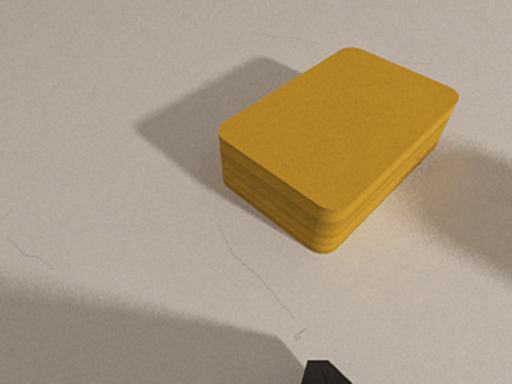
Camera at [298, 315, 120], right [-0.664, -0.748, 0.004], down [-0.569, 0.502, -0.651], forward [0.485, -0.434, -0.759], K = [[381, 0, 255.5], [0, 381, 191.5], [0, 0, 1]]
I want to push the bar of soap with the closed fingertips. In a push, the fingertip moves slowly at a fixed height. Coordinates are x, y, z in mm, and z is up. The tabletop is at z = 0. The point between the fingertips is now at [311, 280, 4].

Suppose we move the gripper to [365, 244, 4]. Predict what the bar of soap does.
It slides, and turns clockwise by about 10° (seen from above).

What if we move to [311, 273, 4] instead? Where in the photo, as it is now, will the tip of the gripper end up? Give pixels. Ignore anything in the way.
[334, 352]

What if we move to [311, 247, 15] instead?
[394, 283]
